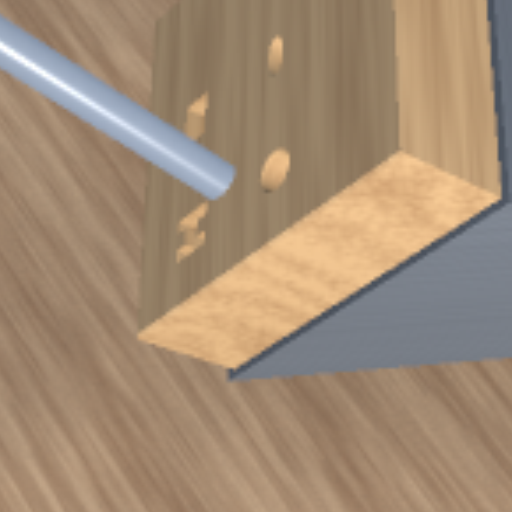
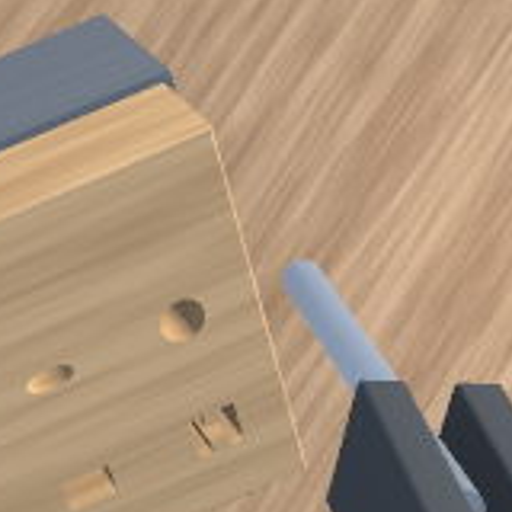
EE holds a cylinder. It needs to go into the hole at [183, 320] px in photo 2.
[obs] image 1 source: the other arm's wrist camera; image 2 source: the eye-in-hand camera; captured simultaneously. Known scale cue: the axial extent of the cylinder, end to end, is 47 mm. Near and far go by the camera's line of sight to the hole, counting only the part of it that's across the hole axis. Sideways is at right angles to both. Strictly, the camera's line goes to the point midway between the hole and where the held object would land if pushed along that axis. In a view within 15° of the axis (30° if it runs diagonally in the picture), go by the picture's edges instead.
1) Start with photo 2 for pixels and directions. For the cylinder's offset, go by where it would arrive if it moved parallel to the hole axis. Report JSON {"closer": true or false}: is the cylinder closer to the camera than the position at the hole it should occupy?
{"closer": true}
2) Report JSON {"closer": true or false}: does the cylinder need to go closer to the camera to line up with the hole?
{"closer": false}
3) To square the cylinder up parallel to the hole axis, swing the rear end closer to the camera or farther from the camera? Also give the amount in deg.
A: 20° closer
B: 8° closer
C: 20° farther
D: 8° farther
D
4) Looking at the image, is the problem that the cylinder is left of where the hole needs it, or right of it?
It's right of it.
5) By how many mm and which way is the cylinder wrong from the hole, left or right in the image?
14.5 mm right
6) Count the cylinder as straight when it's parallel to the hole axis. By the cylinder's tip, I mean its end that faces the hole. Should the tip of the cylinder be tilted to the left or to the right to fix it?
The tip should be tilted to the left.
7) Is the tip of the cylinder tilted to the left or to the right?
The tip is tilted to the right.
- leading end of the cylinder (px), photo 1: [221, 182]
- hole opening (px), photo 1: [274, 170]
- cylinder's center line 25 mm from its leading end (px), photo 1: [32, 61]
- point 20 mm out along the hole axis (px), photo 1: [134, 111]
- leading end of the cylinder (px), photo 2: [301, 277]
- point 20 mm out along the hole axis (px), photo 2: [251, 403]
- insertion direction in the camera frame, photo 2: [-0.23, -0.33, 0.91]
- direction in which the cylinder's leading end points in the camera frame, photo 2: [-0.06, -0.32, 0.95]
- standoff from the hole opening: 13.4 mm
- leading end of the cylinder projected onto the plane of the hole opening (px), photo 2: [251, 229]
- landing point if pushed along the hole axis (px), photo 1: [316, 220]
